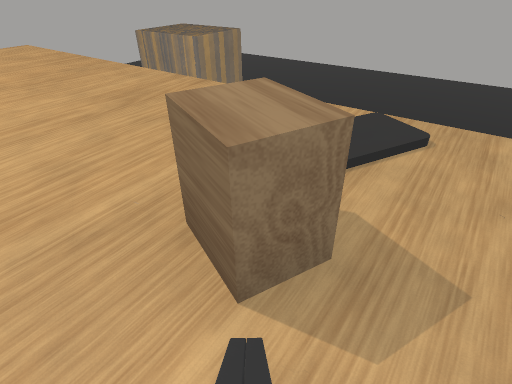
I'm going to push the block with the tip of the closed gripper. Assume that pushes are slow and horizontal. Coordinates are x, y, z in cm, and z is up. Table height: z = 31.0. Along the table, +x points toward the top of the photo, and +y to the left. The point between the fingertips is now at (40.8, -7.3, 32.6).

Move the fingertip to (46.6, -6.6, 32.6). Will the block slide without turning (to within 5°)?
No.

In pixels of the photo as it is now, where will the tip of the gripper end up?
(235, 256)

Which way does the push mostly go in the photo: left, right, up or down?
up

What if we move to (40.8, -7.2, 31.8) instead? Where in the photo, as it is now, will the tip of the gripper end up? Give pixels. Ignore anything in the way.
(244, 381)

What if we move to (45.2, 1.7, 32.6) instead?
(62, 279)
